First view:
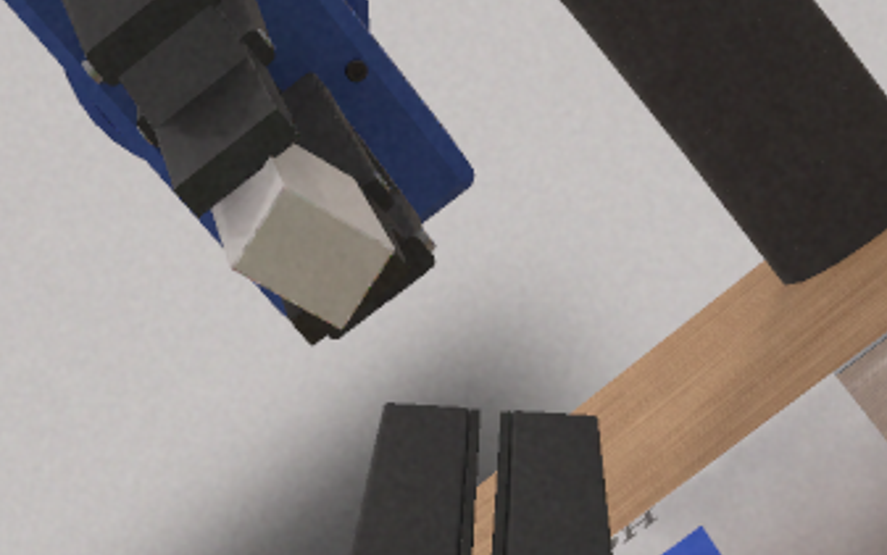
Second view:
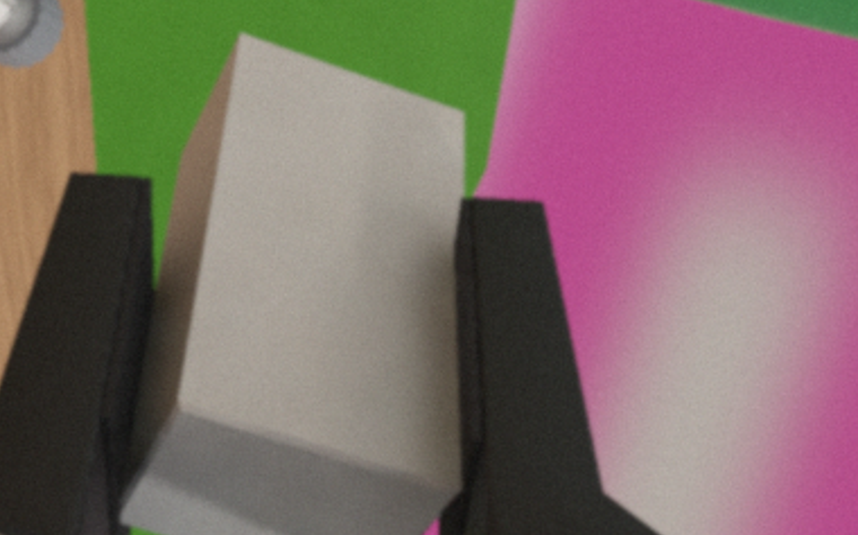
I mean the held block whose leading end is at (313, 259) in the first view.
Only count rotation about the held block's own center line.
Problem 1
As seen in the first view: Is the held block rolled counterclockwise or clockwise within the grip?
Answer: Counterclockwise
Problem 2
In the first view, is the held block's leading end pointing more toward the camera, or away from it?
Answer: Toward
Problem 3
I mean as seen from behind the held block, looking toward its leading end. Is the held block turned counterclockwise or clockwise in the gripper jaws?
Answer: Clockwise
